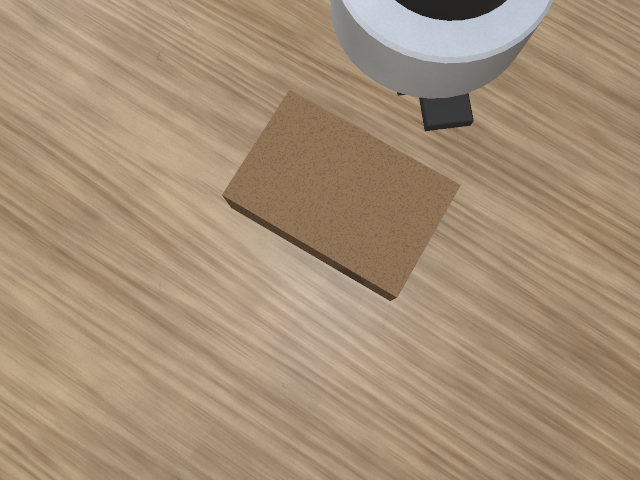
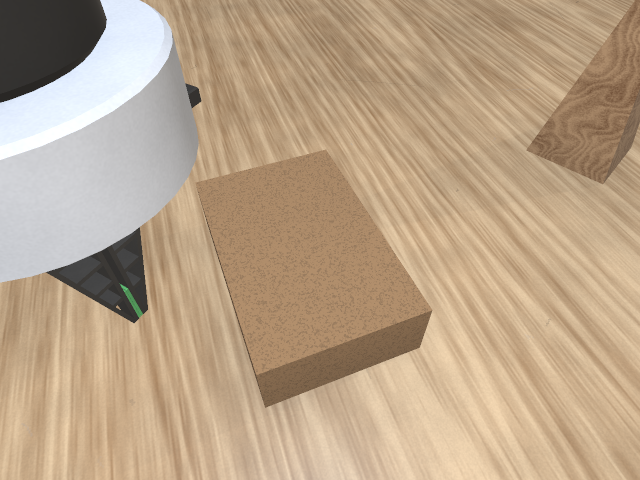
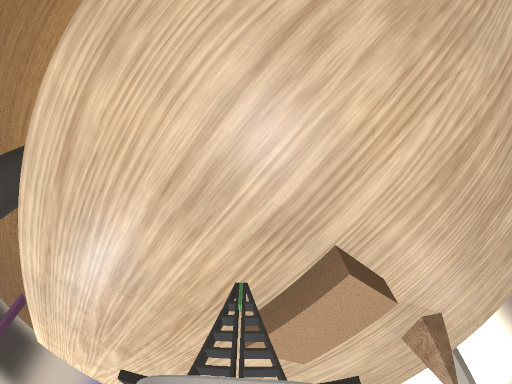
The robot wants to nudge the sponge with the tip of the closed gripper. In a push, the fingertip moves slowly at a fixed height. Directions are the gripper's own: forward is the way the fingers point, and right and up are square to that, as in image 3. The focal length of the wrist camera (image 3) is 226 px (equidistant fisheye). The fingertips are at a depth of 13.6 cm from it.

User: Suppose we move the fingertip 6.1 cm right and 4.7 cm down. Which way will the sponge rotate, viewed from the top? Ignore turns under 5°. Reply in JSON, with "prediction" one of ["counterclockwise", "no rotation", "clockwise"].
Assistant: {"prediction": "no rotation"}

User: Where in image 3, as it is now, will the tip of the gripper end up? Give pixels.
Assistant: (321, 320)

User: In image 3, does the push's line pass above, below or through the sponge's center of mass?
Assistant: Through it
